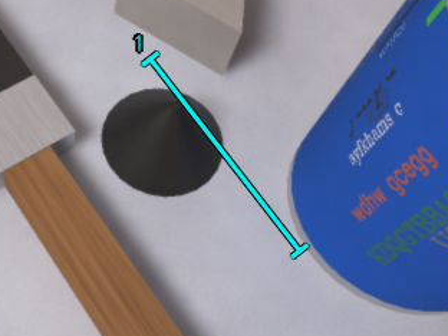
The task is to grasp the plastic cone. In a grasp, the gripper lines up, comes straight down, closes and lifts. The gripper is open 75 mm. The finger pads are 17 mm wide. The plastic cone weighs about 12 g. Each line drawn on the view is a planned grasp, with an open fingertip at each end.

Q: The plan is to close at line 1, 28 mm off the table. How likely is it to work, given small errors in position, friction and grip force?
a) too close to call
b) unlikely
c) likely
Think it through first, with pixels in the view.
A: Open fingertips: (150, 58) and (299, 250)
Way in: clear.
Between the pads: nothing. They close 3 mm short of it.
Answer: b
